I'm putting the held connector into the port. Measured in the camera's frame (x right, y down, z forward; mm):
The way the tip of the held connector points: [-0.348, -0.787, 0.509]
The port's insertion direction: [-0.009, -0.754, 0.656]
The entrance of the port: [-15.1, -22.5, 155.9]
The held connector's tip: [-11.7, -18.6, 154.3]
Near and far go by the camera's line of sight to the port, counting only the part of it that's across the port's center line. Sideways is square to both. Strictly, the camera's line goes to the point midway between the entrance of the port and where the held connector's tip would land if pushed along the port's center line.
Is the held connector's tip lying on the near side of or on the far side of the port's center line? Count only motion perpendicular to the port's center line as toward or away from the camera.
Far side
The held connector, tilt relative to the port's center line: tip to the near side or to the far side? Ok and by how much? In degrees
Near side, 6 deg
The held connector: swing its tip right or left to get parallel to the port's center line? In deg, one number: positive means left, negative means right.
-21
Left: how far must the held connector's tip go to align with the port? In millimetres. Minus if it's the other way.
3.4
